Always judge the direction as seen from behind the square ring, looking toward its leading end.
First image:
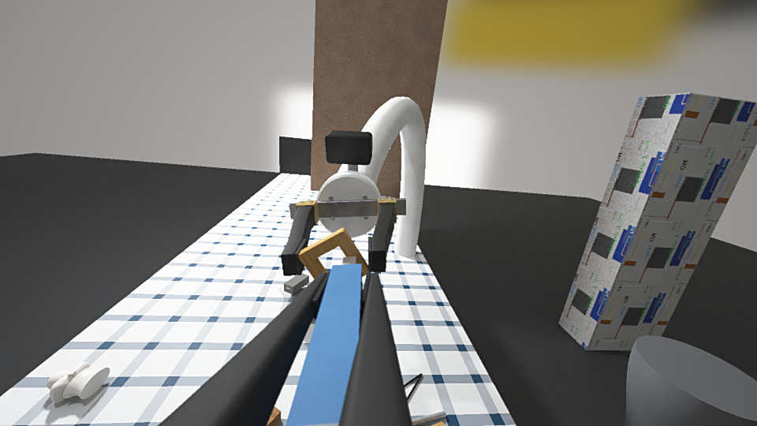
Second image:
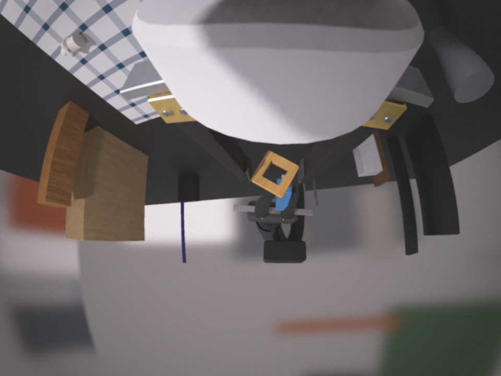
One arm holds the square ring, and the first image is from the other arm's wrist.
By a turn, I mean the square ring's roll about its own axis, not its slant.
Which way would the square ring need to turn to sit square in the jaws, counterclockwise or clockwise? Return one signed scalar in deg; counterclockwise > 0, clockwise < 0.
28
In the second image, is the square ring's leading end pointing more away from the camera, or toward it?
away
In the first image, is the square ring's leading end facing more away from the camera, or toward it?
toward
